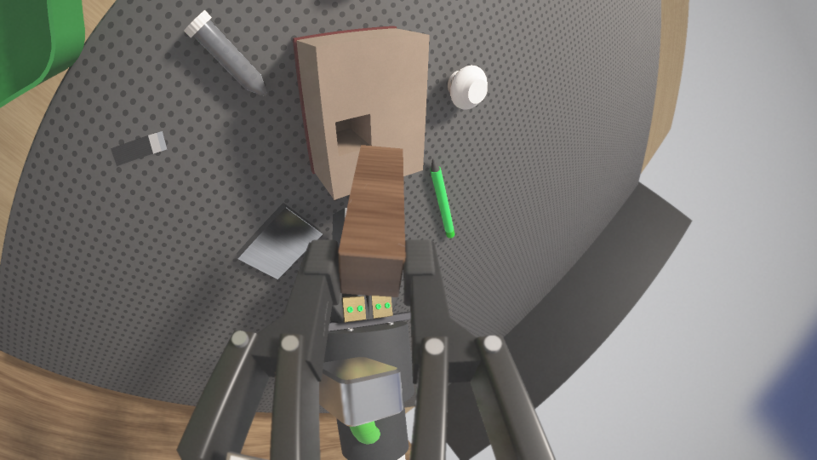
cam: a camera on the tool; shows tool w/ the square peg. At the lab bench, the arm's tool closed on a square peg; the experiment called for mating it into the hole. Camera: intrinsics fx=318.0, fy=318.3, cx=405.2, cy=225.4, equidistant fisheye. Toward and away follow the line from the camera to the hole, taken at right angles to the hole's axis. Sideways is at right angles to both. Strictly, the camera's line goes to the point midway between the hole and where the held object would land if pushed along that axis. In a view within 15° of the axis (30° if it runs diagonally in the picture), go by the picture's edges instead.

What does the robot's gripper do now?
Swing the square peg's back end 23.1 degrees up in the image and 21.4 degrees farther from the camera, pivoting on its tip. Roll it 6.4 degrees counterclockwise, as seen from its back end. Shift the square peg 2.5 mm up in the image and 1.3 mm closer to the camera. Then push it straight in.
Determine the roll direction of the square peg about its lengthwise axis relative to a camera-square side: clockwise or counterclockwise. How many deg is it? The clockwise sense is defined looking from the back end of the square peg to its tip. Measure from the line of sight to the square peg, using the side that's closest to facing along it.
Counterclockwise, 0.5 degrees
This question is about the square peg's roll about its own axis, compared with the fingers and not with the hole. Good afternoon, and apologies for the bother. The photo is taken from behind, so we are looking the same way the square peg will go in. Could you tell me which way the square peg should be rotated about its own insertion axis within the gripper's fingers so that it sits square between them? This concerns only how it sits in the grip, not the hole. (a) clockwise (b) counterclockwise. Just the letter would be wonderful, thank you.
b
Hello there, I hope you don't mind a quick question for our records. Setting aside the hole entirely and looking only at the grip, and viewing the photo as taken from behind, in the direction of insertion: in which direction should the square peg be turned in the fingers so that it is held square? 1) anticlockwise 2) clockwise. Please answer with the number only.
1
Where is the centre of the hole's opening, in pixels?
[354, 134]
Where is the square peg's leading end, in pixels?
[380, 164]
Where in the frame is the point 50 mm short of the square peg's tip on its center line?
[374, 228]
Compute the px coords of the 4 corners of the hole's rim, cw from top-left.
[335, 122], [370, 113], [371, 146], [338, 156]
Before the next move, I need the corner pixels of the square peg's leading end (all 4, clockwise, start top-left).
[362, 145], [401, 149], [397, 182], [360, 178]
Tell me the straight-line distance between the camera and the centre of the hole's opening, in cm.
19.2 cm
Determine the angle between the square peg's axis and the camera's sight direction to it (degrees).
29.8 degrees
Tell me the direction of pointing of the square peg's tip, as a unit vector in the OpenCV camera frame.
[-0.02, -0.65, 0.76]
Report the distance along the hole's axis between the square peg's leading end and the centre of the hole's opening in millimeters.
34.8 mm
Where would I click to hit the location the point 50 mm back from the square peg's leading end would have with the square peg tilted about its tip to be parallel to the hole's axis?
[438, 218]
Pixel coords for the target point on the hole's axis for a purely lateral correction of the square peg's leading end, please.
[382, 159]
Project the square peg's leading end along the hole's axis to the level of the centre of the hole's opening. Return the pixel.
[352, 139]
